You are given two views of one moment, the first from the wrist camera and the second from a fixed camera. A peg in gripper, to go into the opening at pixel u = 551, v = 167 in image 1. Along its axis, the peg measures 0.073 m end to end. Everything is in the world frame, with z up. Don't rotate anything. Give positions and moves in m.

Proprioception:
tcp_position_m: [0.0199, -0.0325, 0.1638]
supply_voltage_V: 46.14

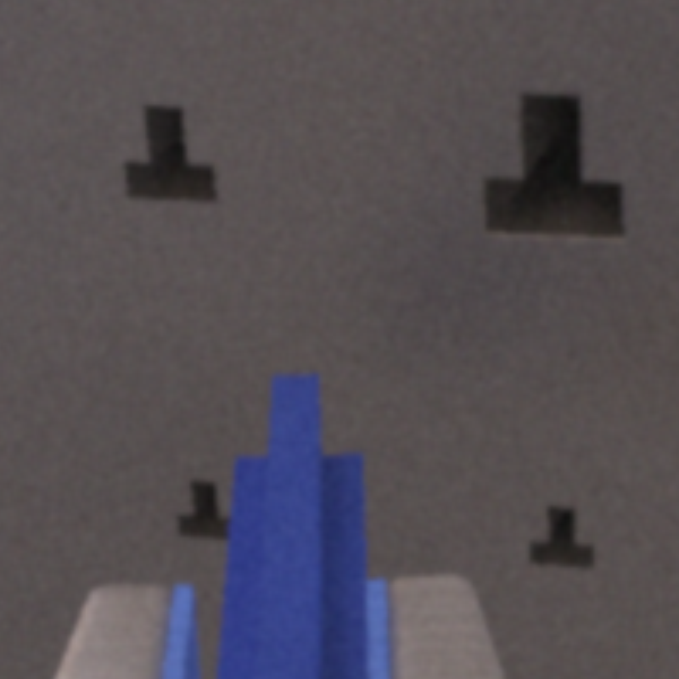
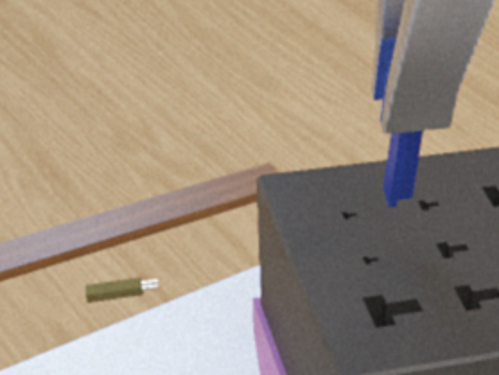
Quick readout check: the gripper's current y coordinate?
-0.0325 m
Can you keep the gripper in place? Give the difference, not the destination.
[0.0000, 0.0000, 0.0000]
